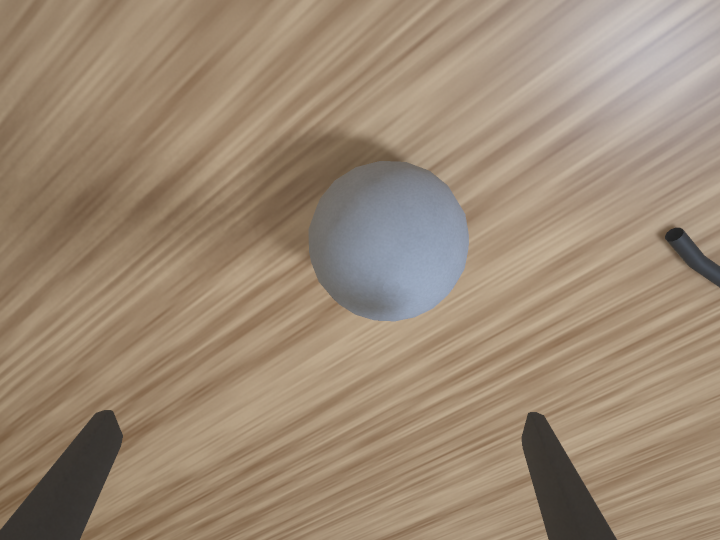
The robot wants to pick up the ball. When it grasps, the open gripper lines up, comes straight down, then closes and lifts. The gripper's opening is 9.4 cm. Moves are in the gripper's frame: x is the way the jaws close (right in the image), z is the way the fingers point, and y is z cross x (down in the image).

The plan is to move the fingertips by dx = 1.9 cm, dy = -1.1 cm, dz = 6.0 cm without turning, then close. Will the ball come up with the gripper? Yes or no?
Yes

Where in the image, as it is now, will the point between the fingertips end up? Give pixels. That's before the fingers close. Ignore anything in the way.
(392, 252)

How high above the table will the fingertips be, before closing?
3.2 cm

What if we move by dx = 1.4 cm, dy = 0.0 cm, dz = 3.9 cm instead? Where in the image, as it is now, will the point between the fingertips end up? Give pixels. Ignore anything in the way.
(376, 319)

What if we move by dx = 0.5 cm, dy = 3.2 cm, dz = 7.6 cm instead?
(350, 323)

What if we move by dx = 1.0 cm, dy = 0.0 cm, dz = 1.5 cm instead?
(363, 379)

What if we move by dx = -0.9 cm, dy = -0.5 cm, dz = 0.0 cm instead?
(282, 410)
